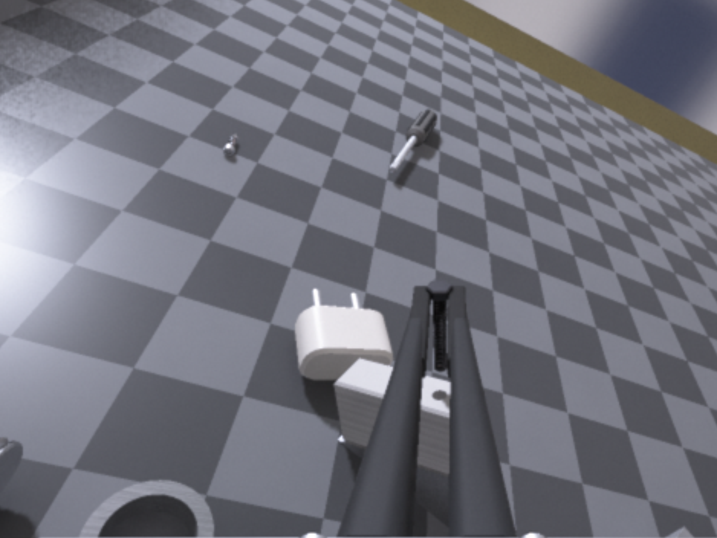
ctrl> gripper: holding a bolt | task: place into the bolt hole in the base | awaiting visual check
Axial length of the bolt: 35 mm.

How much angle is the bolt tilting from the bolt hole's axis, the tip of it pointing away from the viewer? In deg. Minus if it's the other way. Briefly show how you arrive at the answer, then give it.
Tip at (440, 367)
30 mm back along its center line: (439, 298)
If it were straight, that would be at (437, 295)
The difference has a component of 2.9 px toward the viewer
At about 1.46 px/mm, that's 2.9 / 1.46 = 2.0 mm
Its rear end leans asin(2.0 / 30) = 4° that way, so its tip points away from the viewer
=> 4
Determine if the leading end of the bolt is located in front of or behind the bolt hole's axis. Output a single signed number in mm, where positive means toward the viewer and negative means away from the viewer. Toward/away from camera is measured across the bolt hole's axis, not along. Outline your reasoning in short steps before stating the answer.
Tip at (440, 367), bolt hole at (439, 395)
Gap along the axis ≈ 10.1 mm
Pushed straight in, it lands at (441, 390)
Its miss has a component of 4.9 px away from the viewer
Scale that way ≈ 1.78 px/mm
Offset = 4.9 / 1.78 = 2.8 mm
=> -2.8
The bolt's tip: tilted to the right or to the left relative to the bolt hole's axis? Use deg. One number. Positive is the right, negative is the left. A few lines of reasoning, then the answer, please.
Tip at (440, 367)
30 mm back along its center line: (439, 298)
If it were straight, that would be at (437, 295)
The difference has a component of 2.2 px to the right
At about 3.0 px/mm, that's 2.2 / 3.0 = 0.7 mm
Its rear end leans asin(0.7 / 30) = 1° that way, so its tip points to the left
=> -1
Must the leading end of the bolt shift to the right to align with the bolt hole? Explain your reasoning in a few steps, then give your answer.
Tip at (440, 367), bolt hole at (439, 395)
Gap along the axis ≈ 10.1 mm
Pushed straight in, it lands at (441, 390)
Its miss has a component of 2.6 px to the right
Scale that way ≈ 2.72 px/mm
Offset = 2.6 / 2.72 = 1.0 mm
=> no
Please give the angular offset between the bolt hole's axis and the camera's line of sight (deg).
50
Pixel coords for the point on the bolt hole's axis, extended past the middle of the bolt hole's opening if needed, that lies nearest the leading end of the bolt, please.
(438, 372)
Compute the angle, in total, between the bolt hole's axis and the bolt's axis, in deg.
4
